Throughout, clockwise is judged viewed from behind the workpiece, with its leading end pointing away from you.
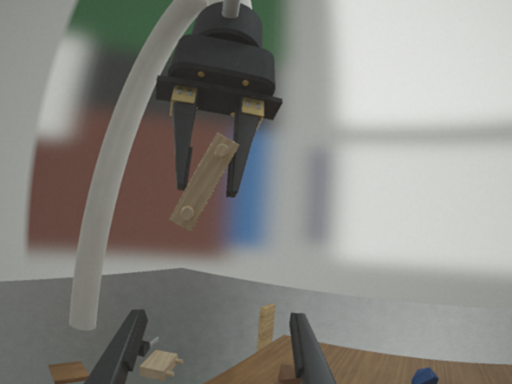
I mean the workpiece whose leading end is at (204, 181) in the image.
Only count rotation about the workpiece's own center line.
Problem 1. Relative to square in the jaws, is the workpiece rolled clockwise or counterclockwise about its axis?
counterclockwise
